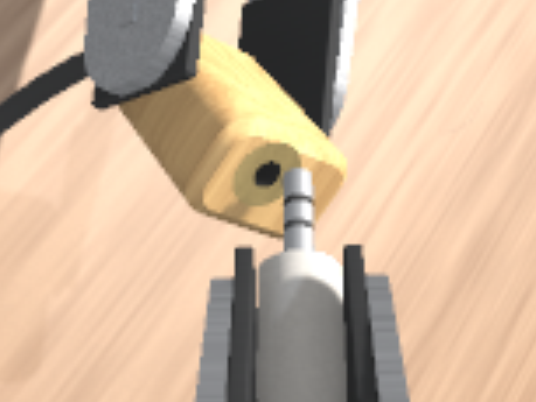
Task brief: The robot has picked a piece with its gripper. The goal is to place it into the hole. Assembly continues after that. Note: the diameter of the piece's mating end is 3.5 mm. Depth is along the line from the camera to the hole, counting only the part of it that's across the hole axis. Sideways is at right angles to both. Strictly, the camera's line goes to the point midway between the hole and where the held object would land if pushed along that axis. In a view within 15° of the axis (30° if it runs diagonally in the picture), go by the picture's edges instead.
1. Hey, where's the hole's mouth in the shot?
(267, 174)
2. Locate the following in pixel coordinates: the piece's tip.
(297, 174)
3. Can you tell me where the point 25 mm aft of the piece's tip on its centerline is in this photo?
(301, 360)
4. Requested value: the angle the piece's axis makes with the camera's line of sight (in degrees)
52.1°
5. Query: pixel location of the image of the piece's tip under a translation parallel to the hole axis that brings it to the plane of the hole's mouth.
(288, 164)
